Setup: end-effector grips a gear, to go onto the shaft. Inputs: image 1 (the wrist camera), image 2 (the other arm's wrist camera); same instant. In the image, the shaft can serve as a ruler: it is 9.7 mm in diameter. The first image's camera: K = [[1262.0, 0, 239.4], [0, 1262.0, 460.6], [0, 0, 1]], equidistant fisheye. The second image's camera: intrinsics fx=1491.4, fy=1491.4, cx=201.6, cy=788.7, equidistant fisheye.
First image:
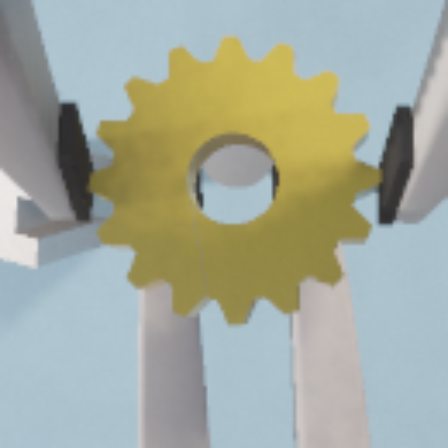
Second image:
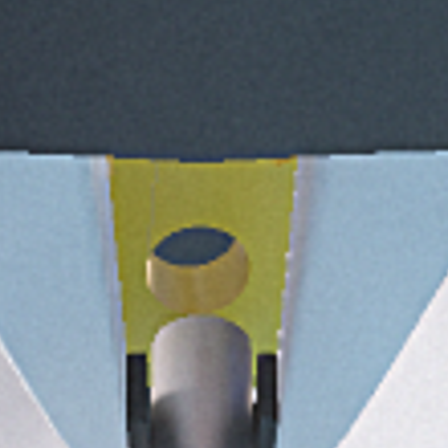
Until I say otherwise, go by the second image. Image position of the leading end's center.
(197, 271)
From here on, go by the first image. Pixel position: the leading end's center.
(238, 187)
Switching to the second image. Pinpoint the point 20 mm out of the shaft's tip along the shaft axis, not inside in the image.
(202, 211)
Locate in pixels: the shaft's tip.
(202, 348)
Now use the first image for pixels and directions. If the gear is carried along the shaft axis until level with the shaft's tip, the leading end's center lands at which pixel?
(236, 179)
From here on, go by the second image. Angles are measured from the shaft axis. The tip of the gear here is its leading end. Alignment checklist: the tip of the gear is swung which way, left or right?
right
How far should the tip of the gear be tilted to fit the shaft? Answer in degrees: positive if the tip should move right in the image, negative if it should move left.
-4.6°
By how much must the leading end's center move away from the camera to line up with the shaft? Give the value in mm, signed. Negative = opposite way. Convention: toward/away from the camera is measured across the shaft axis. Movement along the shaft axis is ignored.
4
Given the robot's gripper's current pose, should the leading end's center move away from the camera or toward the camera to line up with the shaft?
Away
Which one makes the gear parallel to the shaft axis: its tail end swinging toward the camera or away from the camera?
Toward
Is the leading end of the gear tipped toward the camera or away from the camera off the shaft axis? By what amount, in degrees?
14.9° toward
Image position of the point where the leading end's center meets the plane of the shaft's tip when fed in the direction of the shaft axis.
(197, 323)
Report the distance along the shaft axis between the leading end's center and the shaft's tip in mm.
7 mm
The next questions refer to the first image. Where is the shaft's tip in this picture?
(237, 150)
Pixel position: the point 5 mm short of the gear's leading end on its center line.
(235, 183)
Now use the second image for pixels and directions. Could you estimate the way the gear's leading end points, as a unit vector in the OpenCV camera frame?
[0.08, 0.77, -0.64]
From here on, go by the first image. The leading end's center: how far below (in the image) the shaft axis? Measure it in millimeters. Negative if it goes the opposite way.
4
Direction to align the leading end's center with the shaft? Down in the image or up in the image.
Up
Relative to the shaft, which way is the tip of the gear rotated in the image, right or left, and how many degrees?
Right, 5.6 degrees
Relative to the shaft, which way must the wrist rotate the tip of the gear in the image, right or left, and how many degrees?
Left, 5.6 degrees
